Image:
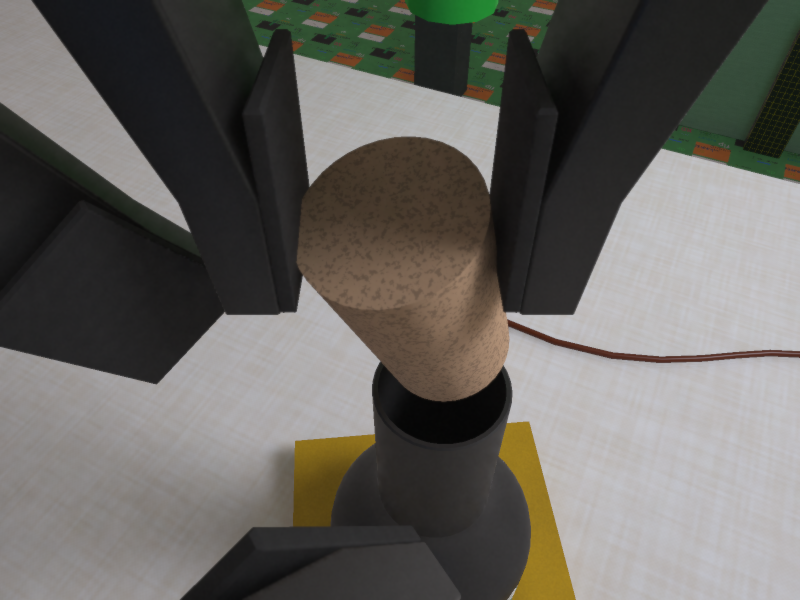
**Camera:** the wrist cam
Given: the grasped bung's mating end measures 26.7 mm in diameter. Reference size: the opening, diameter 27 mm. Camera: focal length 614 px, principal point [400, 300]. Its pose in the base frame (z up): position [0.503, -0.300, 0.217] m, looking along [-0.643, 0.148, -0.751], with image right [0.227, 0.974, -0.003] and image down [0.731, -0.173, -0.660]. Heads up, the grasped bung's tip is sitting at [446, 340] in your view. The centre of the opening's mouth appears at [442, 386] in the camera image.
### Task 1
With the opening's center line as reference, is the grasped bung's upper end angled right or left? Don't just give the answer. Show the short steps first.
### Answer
Tip at [446, 340]
30 mm back along its center line: [412, 269]
If it were straight, that would be at [456, 230]
The difference has a component of 39.4 px left
At about 6.17 px/mm, that's 39.4 / 6.17 = 6.4 mm
Its upper end leans asin(6.4 / 30) = 12° that way, so its tip points right
=> left
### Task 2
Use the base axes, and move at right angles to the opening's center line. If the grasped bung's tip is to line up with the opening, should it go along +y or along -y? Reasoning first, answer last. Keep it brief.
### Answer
Move right ≈ -0.1 mm, along [0.34, 0.94, 0.00]
Move to the far side ≈ -4.0 mm, along [-0.94, 0.34, 0.00]
y: -0.1 × 0.94 + -4.0 × 0.34 = -1.5 mm
=> -y
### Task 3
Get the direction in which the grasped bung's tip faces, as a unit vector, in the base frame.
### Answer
[-0.18, 0.29, -0.94]
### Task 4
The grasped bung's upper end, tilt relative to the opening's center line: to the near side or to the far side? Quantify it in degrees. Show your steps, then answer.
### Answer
Tip at [446, 340]
30 mm back along its center line: [412, 269]
If it were straight, that would be at [456, 230]
The difference has a component of 34.7 px to the near side
At about 4.3 px/mm, that's 34.7 / 4.3 = 8.1 mm
Its upper end leans asin(8.1 / 30) = 16° that way, so its tip points to the far side
=> near side, 16 degrees
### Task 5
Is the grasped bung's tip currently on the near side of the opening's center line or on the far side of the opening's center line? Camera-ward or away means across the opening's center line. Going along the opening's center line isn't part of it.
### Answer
far side
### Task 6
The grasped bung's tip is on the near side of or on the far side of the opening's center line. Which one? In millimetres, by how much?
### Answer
far side, 4.0 mm
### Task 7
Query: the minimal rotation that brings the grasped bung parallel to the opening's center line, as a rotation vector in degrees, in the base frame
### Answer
[-17, -11, 0]
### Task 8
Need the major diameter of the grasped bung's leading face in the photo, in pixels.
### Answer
124 px
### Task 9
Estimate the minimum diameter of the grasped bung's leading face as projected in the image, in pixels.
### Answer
113 px
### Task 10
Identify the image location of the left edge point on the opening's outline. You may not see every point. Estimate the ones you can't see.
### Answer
[378, 379]
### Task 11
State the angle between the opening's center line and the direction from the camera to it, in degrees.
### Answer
34 degrees
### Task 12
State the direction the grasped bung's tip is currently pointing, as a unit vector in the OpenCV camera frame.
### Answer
[0.25, 0.44, 0.86]
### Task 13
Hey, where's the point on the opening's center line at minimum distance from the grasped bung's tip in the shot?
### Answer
[444, 356]
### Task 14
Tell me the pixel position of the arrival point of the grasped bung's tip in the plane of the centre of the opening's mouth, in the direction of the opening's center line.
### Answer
[443, 370]
